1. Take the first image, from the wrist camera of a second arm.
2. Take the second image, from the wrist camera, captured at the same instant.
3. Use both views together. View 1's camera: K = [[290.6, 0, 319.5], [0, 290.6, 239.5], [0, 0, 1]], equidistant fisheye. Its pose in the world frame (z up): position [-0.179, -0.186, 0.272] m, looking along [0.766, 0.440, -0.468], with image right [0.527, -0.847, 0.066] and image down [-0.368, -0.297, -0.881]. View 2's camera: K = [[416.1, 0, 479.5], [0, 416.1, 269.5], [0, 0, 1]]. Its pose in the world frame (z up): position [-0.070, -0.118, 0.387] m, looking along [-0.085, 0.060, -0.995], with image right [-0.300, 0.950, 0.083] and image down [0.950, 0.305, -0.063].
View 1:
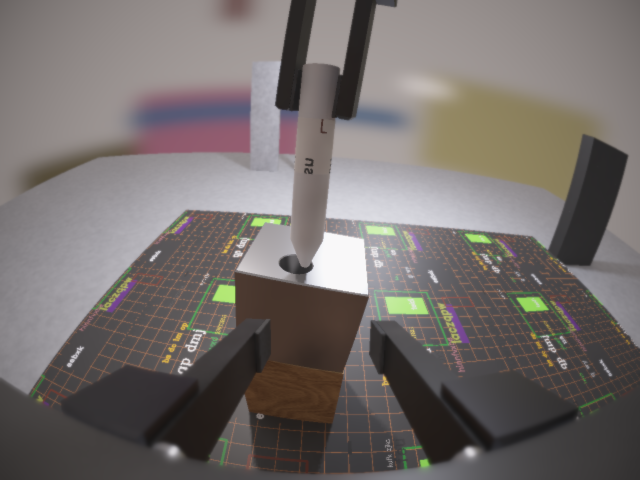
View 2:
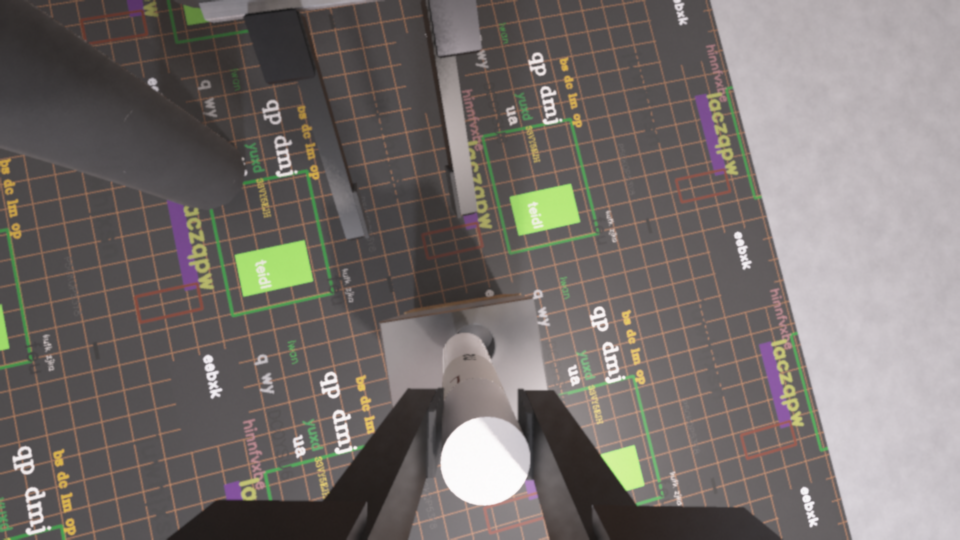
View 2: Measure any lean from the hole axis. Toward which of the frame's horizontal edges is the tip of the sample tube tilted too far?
Toward the top edge
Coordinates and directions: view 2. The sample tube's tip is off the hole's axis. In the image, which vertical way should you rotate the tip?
Down
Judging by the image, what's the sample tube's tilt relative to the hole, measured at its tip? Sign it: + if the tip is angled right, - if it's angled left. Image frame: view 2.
-5°
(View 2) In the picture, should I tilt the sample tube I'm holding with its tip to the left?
No
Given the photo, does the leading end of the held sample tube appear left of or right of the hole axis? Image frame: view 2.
Left
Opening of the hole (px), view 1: [296, 263]
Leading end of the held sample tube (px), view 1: [304, 265]
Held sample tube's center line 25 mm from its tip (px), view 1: [307, 228]
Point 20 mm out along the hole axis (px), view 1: [299, 236]
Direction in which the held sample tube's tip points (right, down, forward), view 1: [-0.09, 0.92, 0.38]
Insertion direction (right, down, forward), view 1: [-0.15, 0.87, 0.47]
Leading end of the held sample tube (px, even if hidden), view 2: [462, 345]
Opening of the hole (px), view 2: [474, 345]
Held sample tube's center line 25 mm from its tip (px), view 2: [465, 357]
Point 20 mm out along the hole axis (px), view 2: [473, 351]
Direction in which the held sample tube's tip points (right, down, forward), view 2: [-0.09, -0.04, 1.00]
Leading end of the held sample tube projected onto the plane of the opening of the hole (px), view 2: [462, 345]
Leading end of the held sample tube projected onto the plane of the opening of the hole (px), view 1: [304, 266]
